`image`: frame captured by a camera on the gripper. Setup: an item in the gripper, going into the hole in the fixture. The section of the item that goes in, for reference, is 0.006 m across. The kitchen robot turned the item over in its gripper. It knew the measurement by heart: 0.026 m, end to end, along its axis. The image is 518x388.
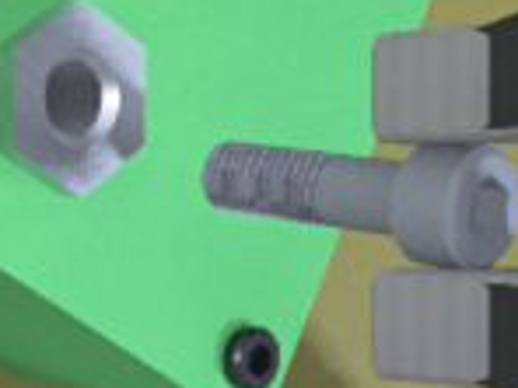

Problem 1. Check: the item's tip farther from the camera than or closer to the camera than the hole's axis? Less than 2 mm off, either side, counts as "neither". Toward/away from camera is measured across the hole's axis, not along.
Farther
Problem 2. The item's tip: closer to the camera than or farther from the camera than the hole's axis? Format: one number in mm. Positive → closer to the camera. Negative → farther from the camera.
-10.8
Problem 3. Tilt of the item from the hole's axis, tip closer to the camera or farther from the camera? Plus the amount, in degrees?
2° closer
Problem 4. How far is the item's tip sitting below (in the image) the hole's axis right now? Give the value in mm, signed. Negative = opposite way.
6.0
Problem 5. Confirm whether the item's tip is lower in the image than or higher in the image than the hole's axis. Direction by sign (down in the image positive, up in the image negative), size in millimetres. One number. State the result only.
6.0
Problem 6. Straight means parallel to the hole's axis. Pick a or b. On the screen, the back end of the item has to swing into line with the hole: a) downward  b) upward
b
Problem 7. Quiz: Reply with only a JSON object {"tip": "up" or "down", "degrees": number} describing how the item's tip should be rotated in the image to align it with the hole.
{"tip": "down", "degrees": 3}
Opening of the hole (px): (81, 98)
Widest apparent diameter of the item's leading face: 70 px
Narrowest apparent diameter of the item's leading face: 47 px
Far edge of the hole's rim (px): (110, 99)
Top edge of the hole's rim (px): (83, 59)
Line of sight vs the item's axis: 48°
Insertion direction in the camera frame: [-0.60, -0.05, 0.80]
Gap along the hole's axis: 6.0 mm
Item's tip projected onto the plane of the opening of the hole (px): (173, 172)
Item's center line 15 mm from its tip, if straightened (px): (364, 183)
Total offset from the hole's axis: 12.3 mm
